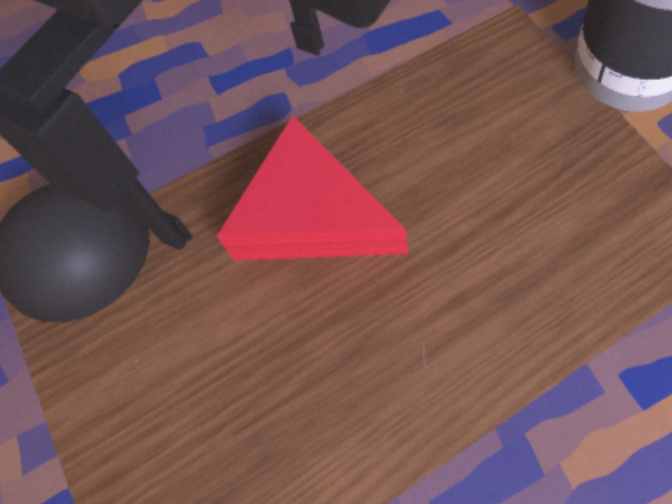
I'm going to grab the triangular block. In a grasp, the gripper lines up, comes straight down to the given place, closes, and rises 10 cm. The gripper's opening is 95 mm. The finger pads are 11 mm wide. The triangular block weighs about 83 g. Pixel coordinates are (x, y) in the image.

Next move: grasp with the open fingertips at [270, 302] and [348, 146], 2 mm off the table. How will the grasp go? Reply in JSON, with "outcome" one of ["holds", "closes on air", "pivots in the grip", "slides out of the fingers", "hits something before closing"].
{"outcome": "holds"}
